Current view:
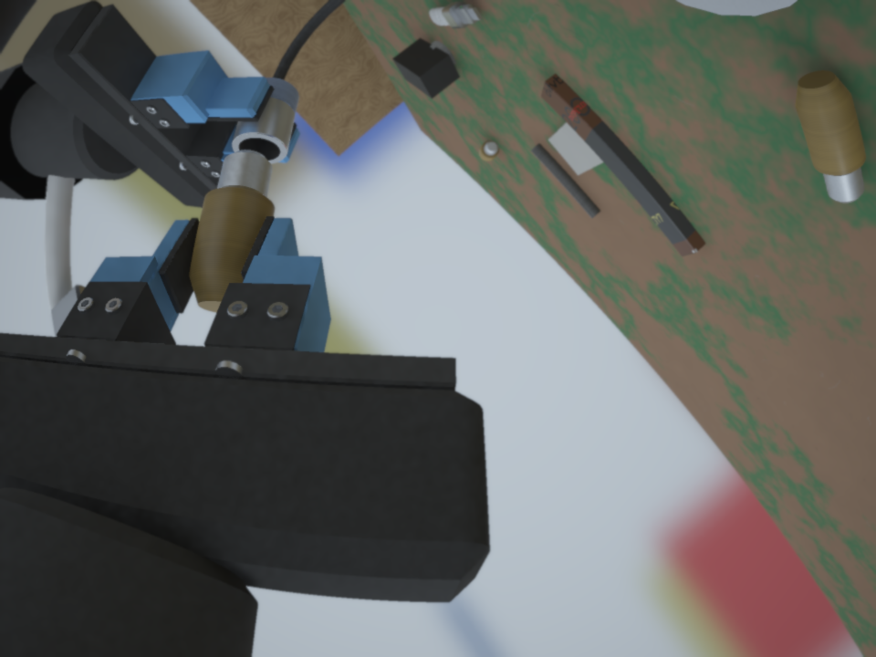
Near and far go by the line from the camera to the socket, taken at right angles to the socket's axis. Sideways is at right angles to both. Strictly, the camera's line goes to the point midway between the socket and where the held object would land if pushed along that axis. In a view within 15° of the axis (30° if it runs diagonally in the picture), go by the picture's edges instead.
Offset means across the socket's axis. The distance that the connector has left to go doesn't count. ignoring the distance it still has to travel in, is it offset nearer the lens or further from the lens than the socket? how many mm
nearer the lens, 21.4 mm
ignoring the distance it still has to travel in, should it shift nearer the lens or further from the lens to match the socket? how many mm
further from the lens, 21.4 mm
